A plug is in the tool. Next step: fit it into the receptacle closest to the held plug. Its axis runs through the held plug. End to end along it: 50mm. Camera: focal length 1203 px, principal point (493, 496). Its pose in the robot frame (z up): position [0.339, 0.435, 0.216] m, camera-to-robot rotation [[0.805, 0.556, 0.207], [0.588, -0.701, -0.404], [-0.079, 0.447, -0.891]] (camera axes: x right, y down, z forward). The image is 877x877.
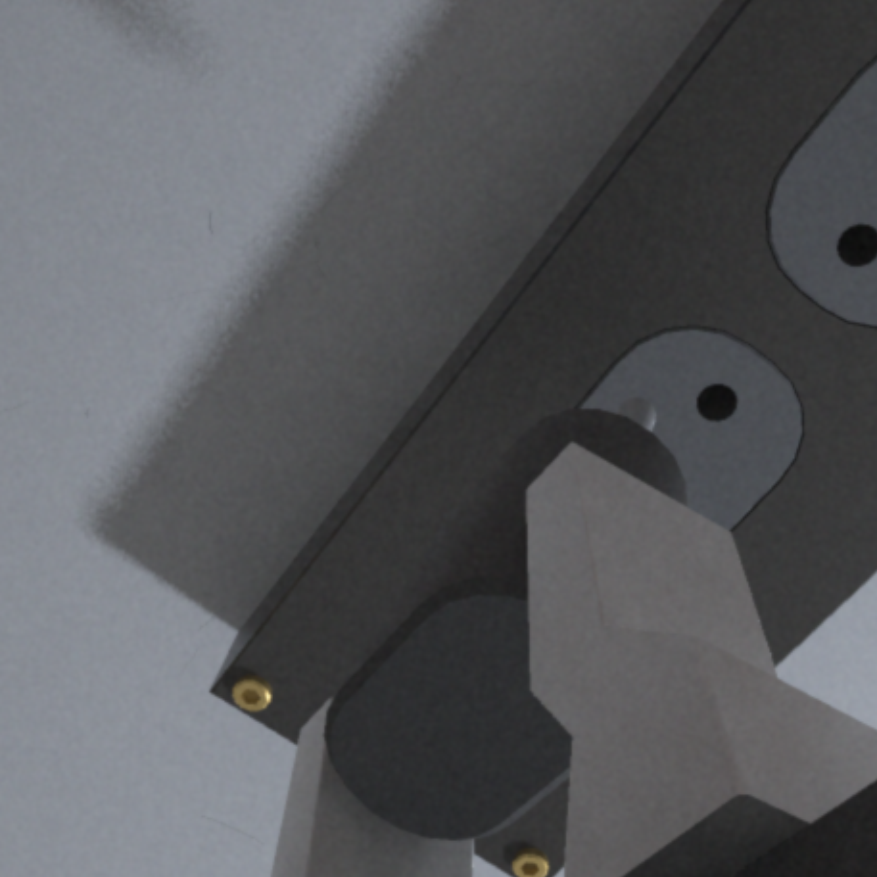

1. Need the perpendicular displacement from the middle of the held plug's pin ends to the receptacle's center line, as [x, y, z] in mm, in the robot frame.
[15.1, -0.3, 0.0]
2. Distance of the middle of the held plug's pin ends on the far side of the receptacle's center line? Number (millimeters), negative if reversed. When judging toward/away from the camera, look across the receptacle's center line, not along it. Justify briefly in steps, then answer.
Tip at (587, 464), receptacle at (672, 452)
Gap along the axis ≈ 24.7 mm
Pushed straight in, it lands at (589, 389)
Its miss has a component of 68.1 px toward the camera
Scale that way ≈ 6.58 px/mm
Offset = 68.1 / 6.58 = 10.3 mm
Final answer: -10.3
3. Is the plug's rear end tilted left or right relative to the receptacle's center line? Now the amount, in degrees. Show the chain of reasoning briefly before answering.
Tip at (587, 464)
30 mm back along its center line: (523, 600)
If it were straight, that would be at (585, 594)
The difference has a component of 62.3 px left
At about 10.1 px/mm, that's 62.3 / 10.1 = 6.2 mm
Its rear end leans asin(6.2 / 30) = 12° that way, so its tip points right
Final answer: Left, 12°
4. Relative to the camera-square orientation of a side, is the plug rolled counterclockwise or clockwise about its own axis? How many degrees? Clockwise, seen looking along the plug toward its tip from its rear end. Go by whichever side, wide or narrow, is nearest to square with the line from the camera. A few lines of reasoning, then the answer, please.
Across its tip, its midline runs from (574, 453) to (601, 475)
Square to the camera, that would run from (572, 457) to (603, 471)
So it's rolled about 17° clockwise
Final answer: Clockwise, 17°
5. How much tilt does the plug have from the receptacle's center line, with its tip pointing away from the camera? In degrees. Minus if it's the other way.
-2
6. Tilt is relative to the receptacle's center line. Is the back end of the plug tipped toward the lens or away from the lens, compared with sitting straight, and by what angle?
Away from the lens, 2°
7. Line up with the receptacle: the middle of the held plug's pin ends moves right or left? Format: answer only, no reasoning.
Right
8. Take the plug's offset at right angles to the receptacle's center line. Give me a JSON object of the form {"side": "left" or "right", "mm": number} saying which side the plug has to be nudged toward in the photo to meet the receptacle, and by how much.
{"side": "right", "mm": 11.0}
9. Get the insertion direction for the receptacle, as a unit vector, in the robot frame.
[0.00, 0.00, -1.00]
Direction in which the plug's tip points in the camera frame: [0.28, -0.47, 0.84]
